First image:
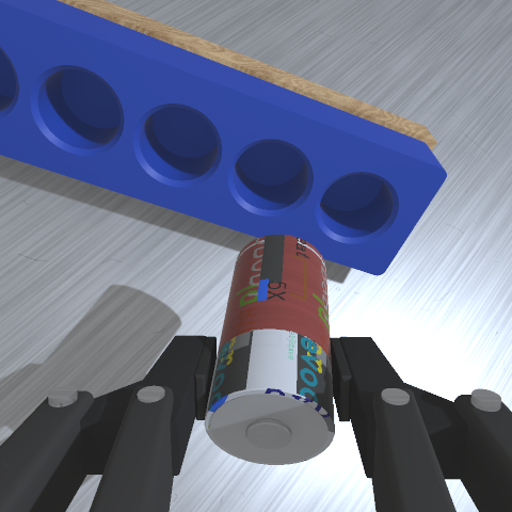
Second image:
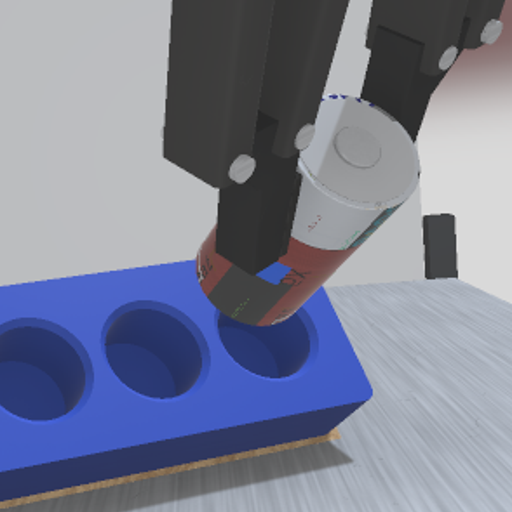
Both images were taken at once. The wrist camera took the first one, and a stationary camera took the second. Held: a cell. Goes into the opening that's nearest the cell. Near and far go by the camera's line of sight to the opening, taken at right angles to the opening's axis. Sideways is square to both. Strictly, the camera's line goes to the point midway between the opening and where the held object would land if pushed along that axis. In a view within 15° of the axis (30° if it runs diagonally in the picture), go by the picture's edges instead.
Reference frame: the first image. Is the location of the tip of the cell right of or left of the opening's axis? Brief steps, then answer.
Leading end at (280, 270), opening at (270, 179)
Gap along the axis ≈ 44.8 mm
Pushed straight in, it lands at (279, 196)
Its miss has a component of 8.5 px right
Scale that way ≈ 2.77 px/mm
Offset = 8.5 / 2.77 = 3.1 mm
Answer: Right

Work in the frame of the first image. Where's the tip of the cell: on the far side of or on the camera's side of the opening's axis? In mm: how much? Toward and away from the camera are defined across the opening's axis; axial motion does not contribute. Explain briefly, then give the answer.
The first image: leading end at (280, 270), opening at (270, 179)
The second image: leading end at (249, 275), opening at (155, 349)
Let g be the gap along the axis, d the offset away from the first image's camera, and s the offset to the right in the first image
s ≈ 3.1 mm
In the first image it looks 25.8 mm out along the axis: 0.44 g + 0.9 d - 0.02 s = 25.8
In the second image it looks 26.2 mm out along the axis: 0.57 g - 0.25 d + 0.78 s = 26.2
Solving: g = 44.7 mm, d = 6.9 mm
Answer: Far side, 6.9 mm

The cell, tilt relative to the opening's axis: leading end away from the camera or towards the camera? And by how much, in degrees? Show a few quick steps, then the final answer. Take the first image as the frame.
If it were straight, the cell would be seen about 37° from end-on
It's seen about 40° from end-on
Its rear end leans 40 - 37 = 3° away from the camera, so its leading end points towards the camera
Answer: Towards, 3 degrees

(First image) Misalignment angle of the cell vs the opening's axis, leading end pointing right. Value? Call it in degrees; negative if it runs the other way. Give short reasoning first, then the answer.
Leading end at (280, 270)
50 mm back along its center line: (268, 431)
If it were straight, that would be at (283, 426)
The difference has a component of 14.3 px left
At about 5.08 px/mm, that's 14.3 / 5.08 = 2.8 mm
Its rear end leans asin(2.8 / 50) = 3° that way, so its leading end points right
Answer: 3

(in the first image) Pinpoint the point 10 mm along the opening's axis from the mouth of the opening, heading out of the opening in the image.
(270, 192)

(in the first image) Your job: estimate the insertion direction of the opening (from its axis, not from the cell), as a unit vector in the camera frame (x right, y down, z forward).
[0.02, -0.55, 0.84]

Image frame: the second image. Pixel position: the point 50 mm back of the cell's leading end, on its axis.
(355, 149)

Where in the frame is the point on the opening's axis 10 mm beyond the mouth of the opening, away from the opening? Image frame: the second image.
(168, 331)

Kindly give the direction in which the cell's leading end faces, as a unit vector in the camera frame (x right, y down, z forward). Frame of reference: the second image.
[-0.17, 0.45, 0.88]

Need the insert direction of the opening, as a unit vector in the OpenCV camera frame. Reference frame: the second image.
[-0.20, 0.50, 0.84]

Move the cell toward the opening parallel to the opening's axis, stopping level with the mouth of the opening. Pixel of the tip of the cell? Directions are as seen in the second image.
(180, 363)
